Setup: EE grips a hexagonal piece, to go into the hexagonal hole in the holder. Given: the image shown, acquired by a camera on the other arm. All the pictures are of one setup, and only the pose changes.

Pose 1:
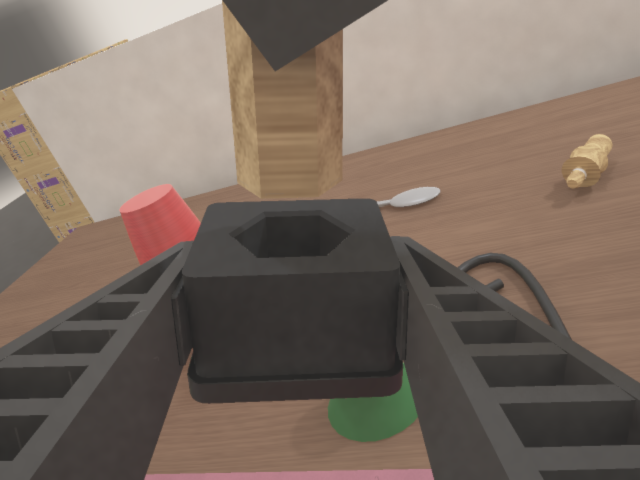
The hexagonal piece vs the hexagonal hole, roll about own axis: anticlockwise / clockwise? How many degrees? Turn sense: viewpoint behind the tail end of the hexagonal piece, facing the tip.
0°
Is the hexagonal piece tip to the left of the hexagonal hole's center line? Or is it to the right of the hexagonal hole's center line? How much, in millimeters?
0.0 mm
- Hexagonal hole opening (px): (292, 231)

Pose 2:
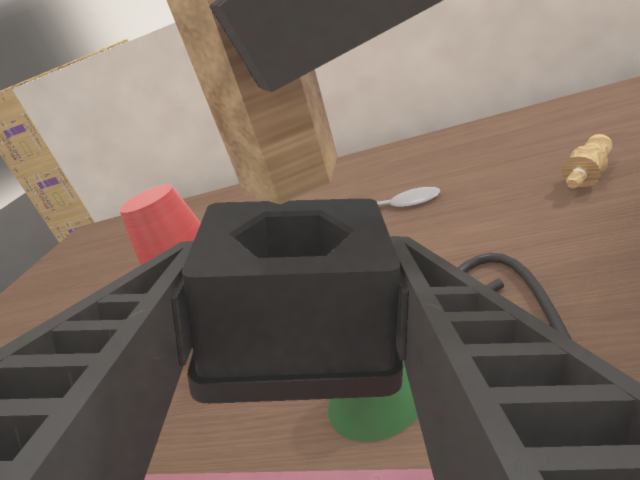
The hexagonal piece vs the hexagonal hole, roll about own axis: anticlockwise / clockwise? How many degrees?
16° anticlockwise
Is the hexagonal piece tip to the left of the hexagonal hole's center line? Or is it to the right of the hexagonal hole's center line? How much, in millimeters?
0.3 mm right
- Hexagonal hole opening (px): (292, 231)

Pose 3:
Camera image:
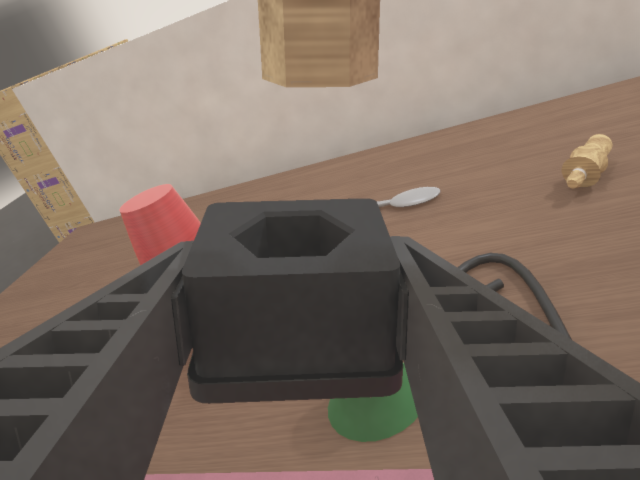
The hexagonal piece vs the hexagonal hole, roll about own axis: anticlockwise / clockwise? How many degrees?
5° clockwise
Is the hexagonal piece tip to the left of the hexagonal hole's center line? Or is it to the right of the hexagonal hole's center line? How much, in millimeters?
5.4 mm right
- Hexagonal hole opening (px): (292, 231)

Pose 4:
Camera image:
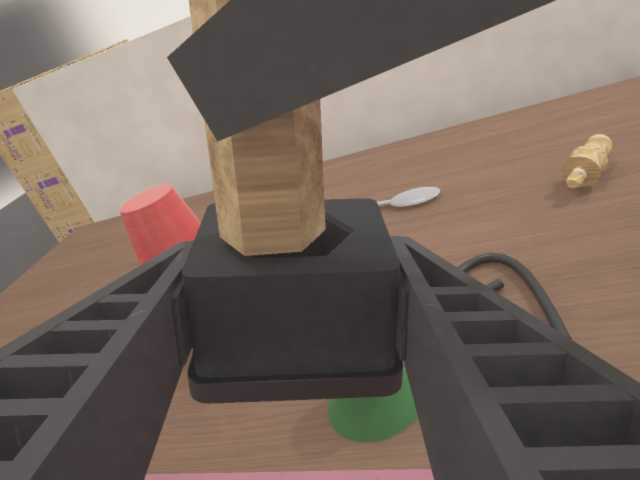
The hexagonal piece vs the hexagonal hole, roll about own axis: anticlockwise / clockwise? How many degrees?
3° anticlockwise
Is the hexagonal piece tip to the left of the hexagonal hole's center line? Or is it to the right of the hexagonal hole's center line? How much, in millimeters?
3.4 mm left
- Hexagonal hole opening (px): (292, 231)

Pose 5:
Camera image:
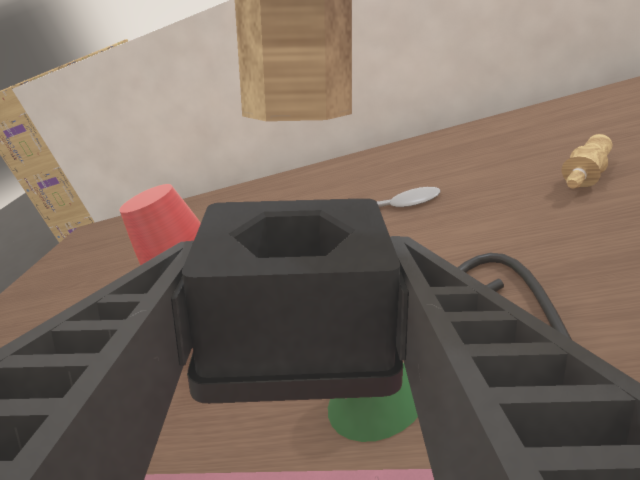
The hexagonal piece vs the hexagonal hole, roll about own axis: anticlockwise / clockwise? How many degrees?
1° clockwise
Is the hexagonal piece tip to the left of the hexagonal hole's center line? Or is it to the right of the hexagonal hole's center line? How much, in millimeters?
1.6 mm right
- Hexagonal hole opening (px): (292, 231)

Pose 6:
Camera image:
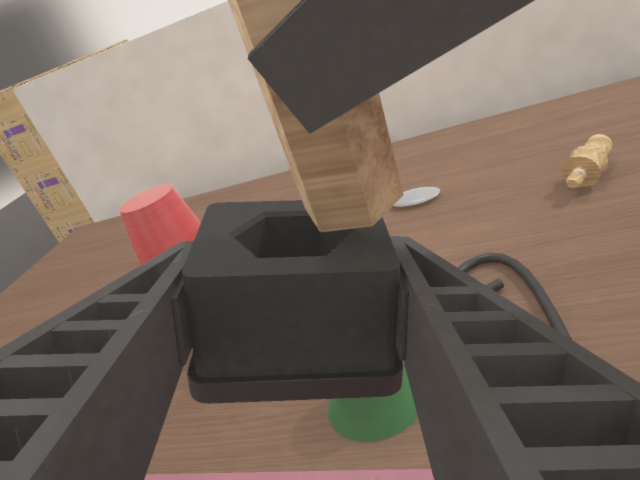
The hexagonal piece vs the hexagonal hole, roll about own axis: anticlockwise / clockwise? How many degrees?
15° clockwise
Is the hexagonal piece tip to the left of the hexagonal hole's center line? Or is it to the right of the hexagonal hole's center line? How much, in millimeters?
11.0 mm right
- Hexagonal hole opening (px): (292, 231)

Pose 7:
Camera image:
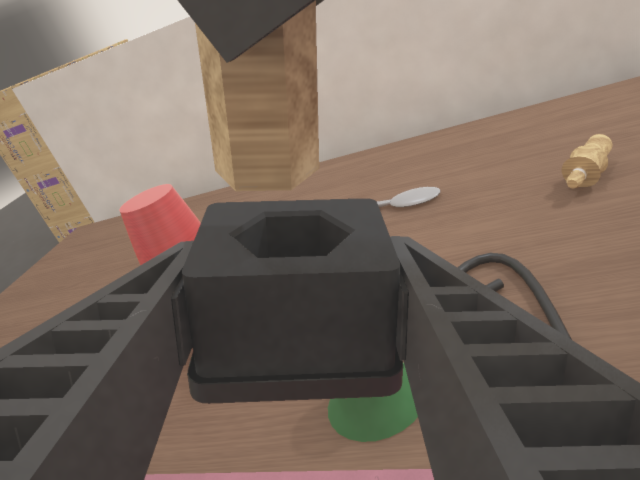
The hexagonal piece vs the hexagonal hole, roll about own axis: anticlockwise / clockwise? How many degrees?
2° clockwise
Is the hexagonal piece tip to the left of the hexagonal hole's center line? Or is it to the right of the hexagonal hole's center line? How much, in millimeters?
3.9 mm left
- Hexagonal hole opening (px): (292, 231)

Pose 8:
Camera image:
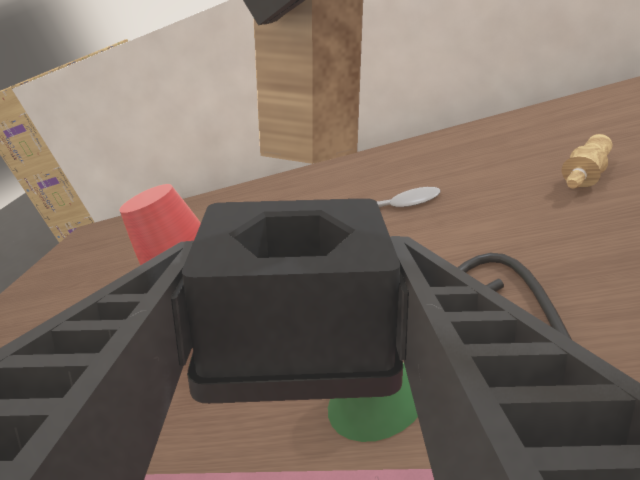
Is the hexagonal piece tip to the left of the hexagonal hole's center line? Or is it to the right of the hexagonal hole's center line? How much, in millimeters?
3.0 mm right
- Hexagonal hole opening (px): (292, 231)
